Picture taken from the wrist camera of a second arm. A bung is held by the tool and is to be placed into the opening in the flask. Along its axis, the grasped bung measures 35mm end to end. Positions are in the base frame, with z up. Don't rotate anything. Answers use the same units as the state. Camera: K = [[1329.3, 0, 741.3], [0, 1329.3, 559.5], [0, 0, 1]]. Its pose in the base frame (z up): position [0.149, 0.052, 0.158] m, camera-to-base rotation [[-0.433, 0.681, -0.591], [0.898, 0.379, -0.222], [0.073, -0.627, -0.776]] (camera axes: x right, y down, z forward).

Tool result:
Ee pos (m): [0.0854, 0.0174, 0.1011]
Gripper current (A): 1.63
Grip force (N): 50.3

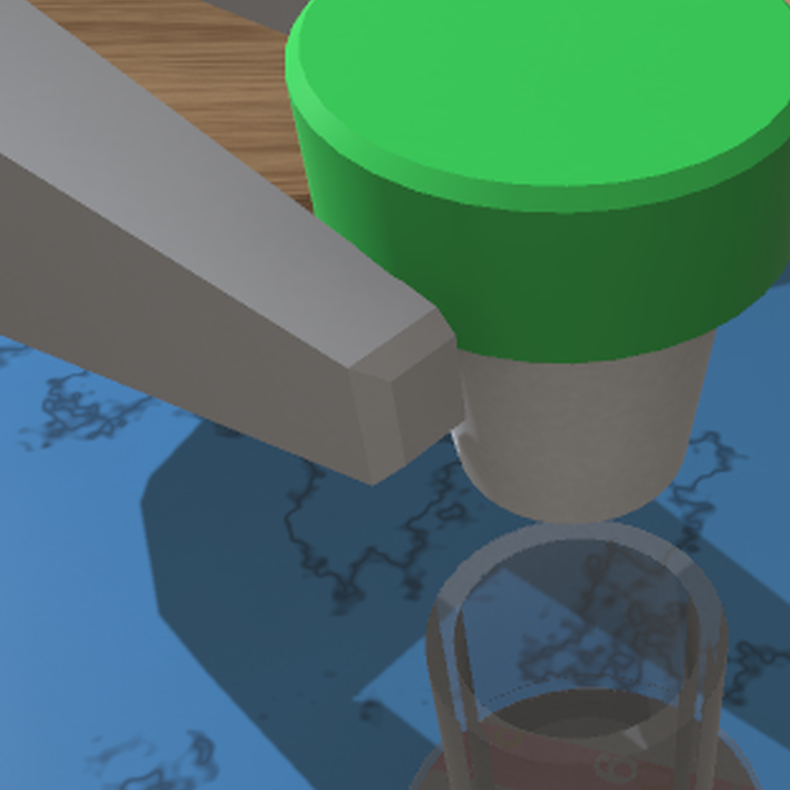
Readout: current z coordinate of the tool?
0.1011 m
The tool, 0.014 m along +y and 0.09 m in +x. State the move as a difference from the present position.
[0.0900, 0.0140, 0.0000]
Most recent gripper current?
1.63 A
